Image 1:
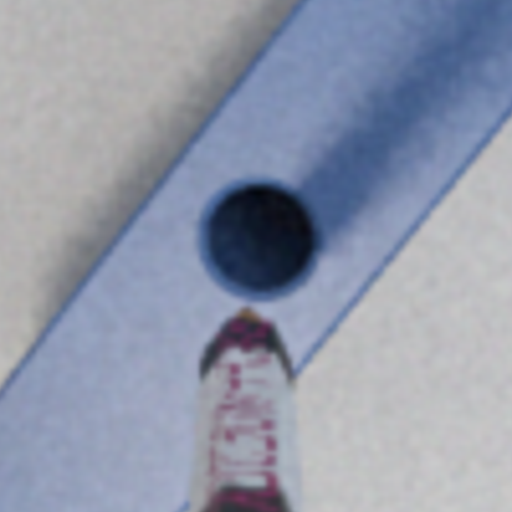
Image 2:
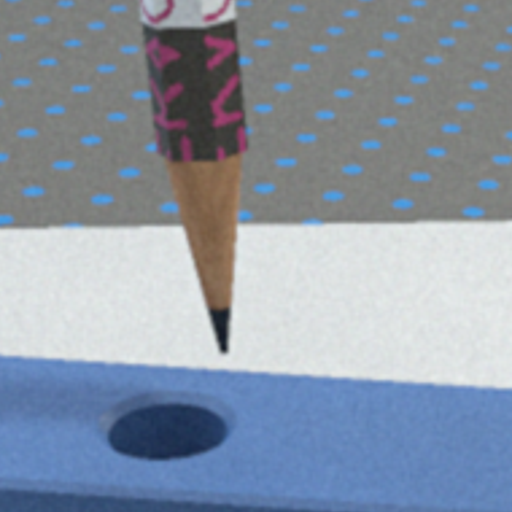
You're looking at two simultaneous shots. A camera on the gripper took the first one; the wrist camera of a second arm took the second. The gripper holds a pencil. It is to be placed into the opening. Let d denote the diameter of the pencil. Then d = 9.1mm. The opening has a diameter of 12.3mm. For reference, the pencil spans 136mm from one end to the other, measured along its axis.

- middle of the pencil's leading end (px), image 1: (246, 309)
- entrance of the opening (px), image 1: (259, 239)
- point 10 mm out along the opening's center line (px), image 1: (245, 256)
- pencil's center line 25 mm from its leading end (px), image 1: (246, 366)
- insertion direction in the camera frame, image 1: [0.15, -0.27, 0.95]
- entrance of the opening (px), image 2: (167, 424)
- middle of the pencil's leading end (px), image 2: (224, 353)
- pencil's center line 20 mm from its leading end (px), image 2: (204, 164)
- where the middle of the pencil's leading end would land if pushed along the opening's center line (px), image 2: (226, 409)
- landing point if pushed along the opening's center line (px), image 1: (255, 296)
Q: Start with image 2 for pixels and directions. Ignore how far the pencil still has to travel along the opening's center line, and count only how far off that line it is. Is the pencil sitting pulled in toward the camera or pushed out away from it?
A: Pushed out away from the camera, 2.3 mm.
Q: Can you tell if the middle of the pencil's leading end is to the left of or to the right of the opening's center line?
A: right
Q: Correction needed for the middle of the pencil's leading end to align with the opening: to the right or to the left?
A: left
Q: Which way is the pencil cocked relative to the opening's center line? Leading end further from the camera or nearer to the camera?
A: nearer
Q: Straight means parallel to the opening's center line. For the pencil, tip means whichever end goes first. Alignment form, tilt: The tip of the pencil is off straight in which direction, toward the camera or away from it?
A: The tip is off straight by 8° toward the camera.
